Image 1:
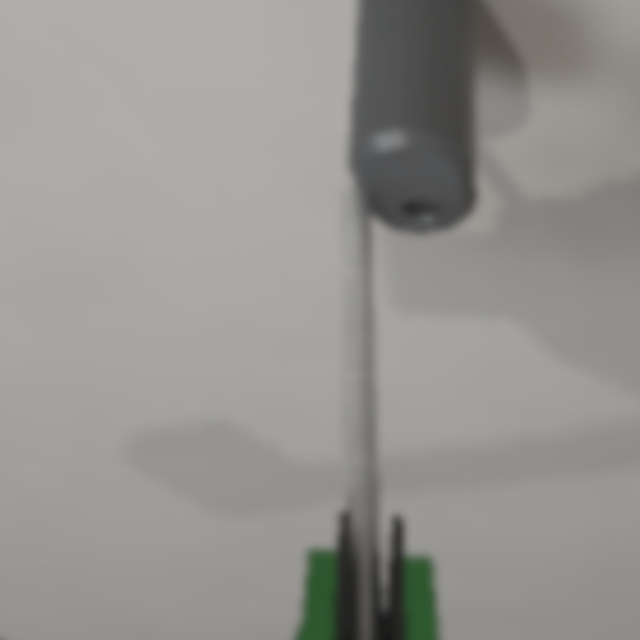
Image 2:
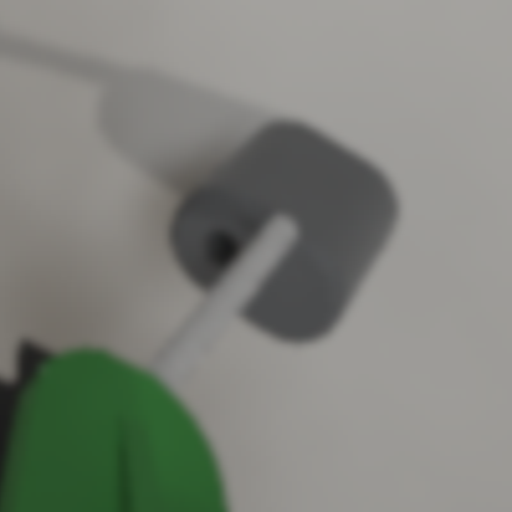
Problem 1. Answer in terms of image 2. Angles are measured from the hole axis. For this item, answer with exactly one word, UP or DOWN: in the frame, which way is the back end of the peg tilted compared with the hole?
DOWN

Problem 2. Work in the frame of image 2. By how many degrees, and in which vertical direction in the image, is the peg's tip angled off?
3° up

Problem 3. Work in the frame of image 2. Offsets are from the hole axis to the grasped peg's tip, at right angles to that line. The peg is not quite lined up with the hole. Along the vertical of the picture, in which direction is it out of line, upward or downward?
Upward

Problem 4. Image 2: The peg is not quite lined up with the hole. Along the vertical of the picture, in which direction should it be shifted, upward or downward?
Downward

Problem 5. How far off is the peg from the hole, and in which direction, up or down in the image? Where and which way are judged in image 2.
4.9 mm up

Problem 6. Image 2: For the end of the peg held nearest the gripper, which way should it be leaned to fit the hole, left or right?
right

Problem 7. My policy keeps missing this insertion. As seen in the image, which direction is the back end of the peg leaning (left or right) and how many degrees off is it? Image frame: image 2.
Left, 2 degrees

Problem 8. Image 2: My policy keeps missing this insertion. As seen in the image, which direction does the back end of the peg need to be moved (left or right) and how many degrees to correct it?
Right, 2 degrees

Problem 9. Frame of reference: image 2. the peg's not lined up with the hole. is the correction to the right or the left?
to the left

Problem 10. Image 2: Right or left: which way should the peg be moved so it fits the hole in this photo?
left

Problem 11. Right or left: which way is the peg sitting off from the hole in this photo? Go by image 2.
right
